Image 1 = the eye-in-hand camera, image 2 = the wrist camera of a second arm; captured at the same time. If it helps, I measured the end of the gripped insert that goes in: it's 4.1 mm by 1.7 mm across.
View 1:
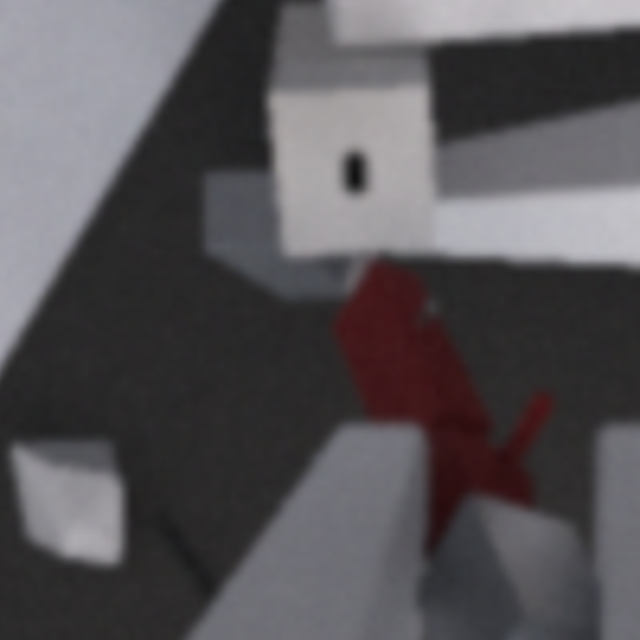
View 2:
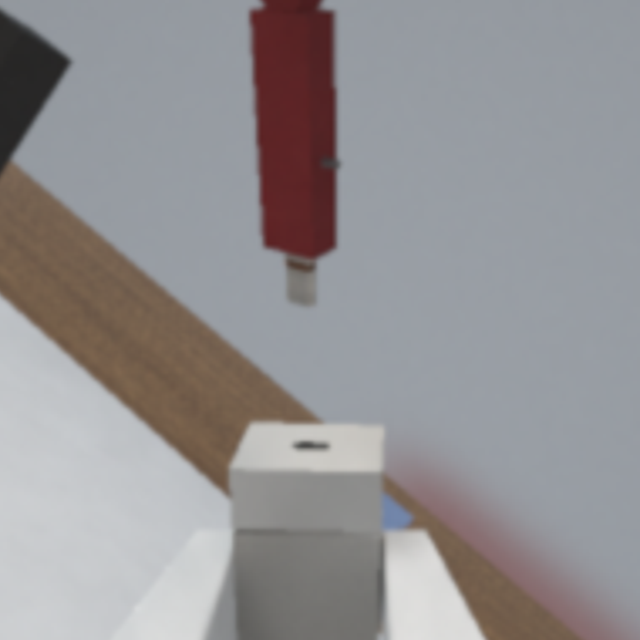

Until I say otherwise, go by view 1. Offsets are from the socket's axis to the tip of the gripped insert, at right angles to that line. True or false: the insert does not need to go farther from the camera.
True

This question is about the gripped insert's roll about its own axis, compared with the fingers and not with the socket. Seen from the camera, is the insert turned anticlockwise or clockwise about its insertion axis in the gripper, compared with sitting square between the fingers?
Clockwise

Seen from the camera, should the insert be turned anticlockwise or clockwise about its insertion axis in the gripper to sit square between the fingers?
Anticlockwise

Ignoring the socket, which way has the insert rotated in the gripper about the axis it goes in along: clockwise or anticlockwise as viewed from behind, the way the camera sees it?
clockwise

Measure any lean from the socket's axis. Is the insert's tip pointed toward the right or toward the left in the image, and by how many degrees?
Toward the left, 12.0°

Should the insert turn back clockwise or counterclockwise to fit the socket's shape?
counterclockwise

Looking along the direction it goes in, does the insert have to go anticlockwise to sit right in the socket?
Yes

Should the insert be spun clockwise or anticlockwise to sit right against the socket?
anticlockwise
